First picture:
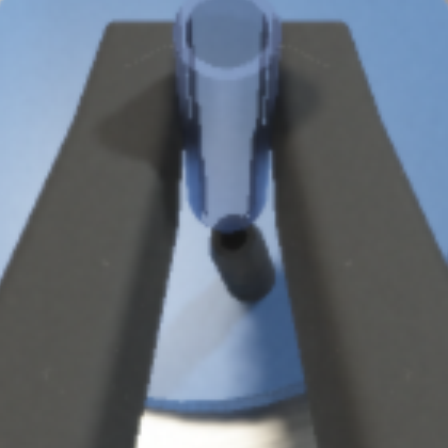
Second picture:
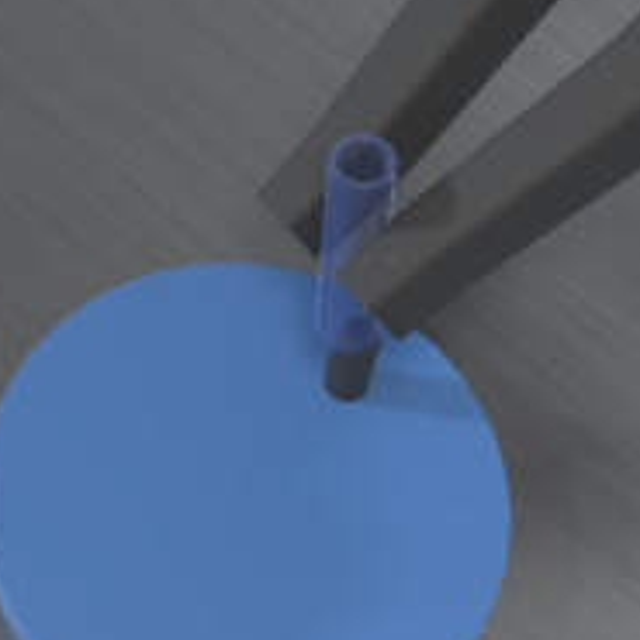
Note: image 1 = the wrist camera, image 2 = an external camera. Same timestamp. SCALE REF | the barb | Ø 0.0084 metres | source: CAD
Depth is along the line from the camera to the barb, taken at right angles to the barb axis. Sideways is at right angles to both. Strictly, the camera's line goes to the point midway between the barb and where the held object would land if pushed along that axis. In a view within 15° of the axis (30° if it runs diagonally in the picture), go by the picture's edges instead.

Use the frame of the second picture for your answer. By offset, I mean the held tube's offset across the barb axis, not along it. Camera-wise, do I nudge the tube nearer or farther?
farther
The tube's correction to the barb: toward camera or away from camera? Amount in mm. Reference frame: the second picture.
Away from camera, 3.5 mm.
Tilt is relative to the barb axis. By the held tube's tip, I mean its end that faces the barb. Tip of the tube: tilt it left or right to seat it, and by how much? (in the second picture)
Left by 6°
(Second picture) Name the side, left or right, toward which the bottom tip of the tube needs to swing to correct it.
left
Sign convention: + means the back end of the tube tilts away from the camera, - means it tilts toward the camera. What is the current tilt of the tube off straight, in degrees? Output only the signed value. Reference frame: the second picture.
+5
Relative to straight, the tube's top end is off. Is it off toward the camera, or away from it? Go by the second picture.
away
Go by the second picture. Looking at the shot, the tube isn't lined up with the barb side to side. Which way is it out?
Left
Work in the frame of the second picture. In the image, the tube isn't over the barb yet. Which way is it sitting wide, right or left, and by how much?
Left, 2.5 mm
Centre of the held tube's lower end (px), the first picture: [227, 192]
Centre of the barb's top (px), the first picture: [232, 236]
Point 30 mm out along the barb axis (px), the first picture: [200, 159]
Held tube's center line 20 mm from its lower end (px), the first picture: [227, 137]
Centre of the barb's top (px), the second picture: [361, 330]
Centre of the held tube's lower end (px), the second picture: [347, 326]
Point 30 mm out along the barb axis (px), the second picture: [386, 248]
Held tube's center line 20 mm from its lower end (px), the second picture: [353, 260]
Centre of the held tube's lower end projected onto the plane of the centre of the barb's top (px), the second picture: [342, 342]
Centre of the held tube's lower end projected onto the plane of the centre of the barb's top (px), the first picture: [232, 206]
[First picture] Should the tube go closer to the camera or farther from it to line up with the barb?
Closer
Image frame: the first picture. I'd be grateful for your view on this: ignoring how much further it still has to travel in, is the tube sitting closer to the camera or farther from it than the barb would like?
farther
